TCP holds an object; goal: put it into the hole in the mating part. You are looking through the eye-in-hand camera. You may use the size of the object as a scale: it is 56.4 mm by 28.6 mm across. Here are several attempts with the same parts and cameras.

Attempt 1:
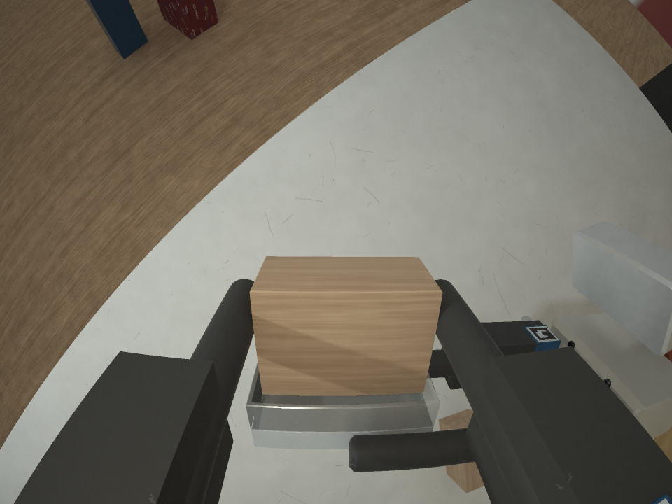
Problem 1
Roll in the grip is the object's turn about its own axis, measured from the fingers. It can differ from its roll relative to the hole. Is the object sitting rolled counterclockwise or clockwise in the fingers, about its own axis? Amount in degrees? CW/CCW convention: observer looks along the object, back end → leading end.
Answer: 0°
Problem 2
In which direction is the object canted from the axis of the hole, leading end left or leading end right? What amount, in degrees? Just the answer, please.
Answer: 0°
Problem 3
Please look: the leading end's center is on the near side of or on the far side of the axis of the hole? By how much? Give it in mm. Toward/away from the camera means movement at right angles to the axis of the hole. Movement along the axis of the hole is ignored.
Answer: 0.0 mm
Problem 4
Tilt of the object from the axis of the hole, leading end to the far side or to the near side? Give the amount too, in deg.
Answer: 0°
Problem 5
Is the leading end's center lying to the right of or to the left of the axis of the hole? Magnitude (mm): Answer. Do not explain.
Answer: 0.0 mm

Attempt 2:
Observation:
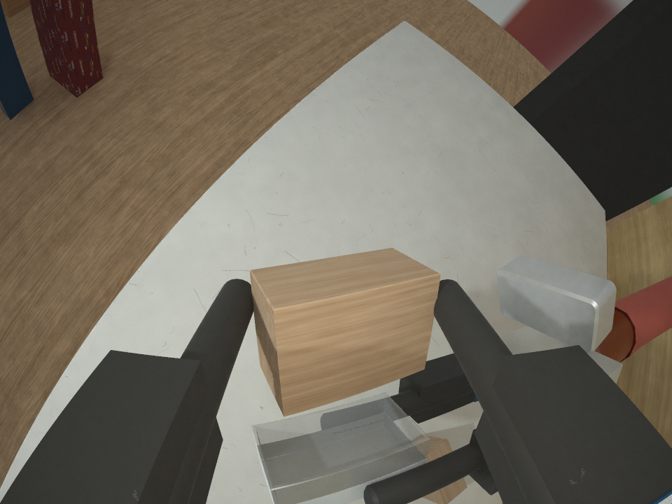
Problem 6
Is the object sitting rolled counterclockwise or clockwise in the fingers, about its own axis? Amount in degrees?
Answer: 24° counterclockwise
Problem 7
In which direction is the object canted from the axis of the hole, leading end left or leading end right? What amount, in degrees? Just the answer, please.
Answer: 3° left
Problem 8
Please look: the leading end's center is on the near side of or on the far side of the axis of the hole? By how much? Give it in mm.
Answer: 2.7 mm to the far side
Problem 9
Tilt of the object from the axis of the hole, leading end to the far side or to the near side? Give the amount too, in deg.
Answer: 7° to the far side
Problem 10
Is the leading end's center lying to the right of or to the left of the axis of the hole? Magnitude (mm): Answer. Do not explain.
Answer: 2.8 mm right

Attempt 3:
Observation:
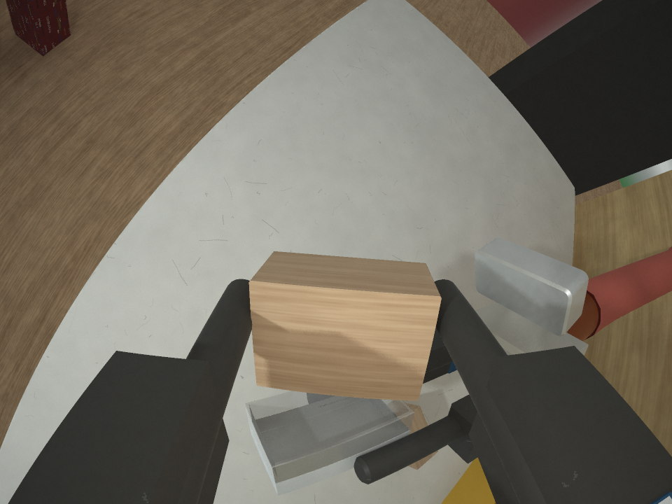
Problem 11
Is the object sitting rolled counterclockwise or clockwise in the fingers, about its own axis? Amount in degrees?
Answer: 7° clockwise
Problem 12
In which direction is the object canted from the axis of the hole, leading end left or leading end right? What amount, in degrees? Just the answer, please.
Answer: 2° left
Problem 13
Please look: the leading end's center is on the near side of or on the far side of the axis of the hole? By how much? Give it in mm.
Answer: 7.3 mm to the near side
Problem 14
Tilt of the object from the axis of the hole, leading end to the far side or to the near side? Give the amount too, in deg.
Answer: 1° to the near side
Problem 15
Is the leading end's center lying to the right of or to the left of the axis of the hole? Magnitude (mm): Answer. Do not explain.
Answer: 4.4 mm right

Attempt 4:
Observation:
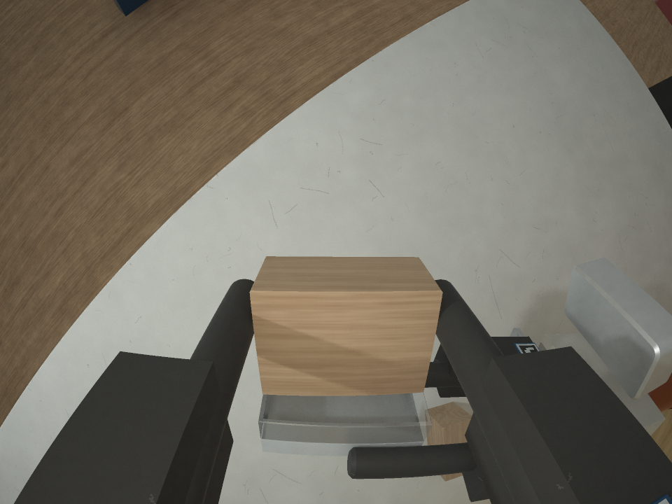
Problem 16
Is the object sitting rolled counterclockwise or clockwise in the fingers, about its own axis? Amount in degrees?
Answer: 0°
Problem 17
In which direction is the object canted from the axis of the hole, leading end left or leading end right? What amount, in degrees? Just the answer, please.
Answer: 4° right
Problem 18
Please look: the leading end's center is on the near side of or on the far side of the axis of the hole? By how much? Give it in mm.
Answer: 3.5 mm to the near side
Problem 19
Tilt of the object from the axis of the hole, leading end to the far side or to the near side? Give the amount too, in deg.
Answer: 6° to the near side
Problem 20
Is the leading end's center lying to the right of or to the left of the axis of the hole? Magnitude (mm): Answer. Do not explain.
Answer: 2.3 mm left

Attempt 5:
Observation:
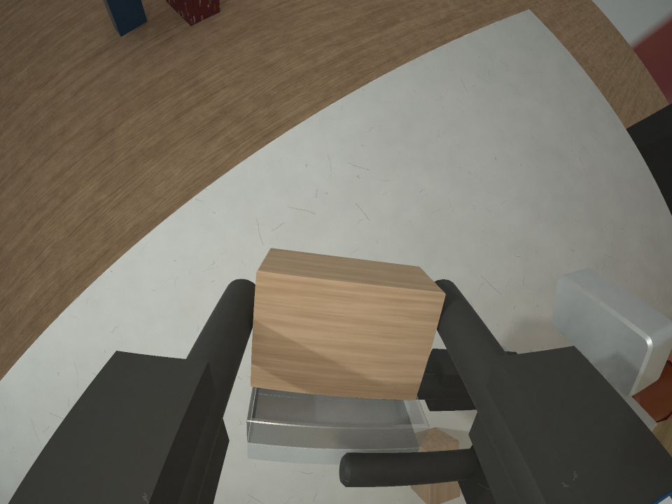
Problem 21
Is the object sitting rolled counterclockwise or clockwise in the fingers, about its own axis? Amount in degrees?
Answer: 1° counterclockwise
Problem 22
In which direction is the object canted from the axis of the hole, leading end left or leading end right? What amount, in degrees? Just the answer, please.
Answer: 1° right
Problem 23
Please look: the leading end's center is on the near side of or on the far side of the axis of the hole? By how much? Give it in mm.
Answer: 3.2 mm to the near side
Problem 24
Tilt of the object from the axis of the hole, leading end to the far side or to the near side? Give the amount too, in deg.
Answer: 5° to the near side
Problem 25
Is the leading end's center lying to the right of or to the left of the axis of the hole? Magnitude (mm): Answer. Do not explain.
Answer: 3.1 mm left

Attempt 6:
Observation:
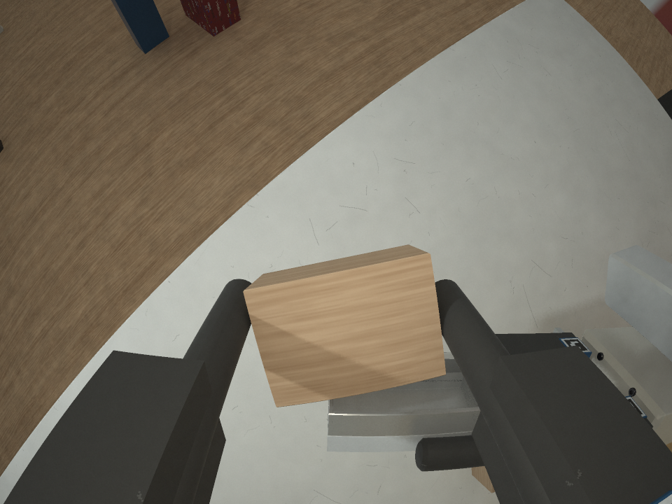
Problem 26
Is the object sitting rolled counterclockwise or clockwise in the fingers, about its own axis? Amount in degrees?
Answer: 1° clockwise
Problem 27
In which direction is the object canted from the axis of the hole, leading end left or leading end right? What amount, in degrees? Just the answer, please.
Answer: 16° right
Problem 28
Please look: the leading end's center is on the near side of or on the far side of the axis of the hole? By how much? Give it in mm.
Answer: 15.5 mm to the near side
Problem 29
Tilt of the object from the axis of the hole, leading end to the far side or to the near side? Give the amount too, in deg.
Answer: 11° to the near side
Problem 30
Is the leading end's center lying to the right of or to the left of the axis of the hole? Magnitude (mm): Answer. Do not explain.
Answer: 20.3 mm left

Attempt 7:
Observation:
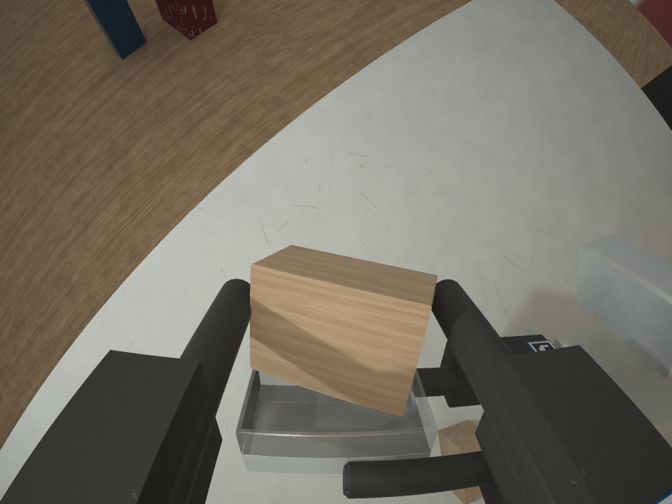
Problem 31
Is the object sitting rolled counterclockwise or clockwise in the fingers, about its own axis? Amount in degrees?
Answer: 21° clockwise
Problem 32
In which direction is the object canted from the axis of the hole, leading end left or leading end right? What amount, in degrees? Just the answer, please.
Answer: 5° left
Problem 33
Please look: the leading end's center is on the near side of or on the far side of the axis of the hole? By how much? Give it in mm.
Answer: 7.6 mm to the far side
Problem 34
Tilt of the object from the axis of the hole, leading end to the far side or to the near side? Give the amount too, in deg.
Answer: 3° to the near side
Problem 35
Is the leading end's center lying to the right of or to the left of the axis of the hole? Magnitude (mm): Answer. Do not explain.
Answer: 0.4 mm left

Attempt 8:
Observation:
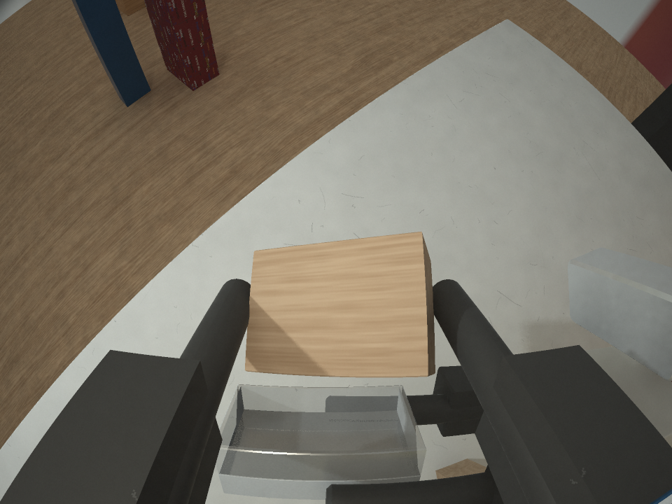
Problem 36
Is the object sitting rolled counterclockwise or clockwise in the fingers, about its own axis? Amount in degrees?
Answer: 22° clockwise
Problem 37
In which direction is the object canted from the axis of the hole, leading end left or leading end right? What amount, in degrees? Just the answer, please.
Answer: 1° left
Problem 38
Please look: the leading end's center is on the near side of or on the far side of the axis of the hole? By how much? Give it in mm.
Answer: 1.3 mm to the near side
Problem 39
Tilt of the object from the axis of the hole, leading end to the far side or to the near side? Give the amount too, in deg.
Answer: 30° to the near side
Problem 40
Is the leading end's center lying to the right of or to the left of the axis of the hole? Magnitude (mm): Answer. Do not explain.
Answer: 8.0 mm right
